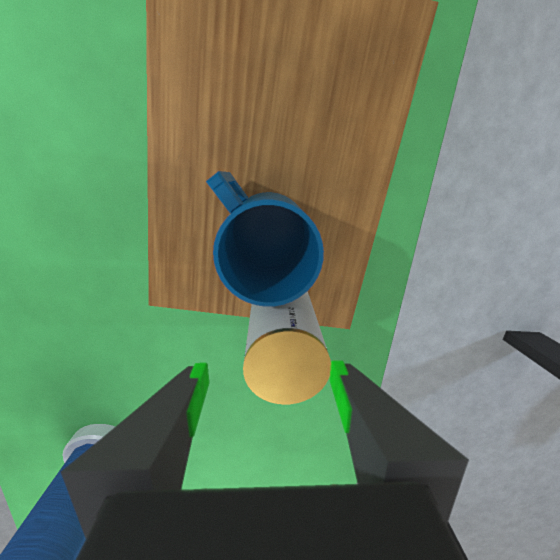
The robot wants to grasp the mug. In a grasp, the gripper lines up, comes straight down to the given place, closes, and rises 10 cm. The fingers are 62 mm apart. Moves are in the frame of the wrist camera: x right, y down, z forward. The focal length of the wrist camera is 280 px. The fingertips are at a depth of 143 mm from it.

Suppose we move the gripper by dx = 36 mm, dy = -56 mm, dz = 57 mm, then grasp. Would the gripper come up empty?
Yes

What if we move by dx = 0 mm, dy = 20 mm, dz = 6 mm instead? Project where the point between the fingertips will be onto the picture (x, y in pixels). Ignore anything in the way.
[270, 405]

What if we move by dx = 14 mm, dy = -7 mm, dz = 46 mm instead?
[293, 338]
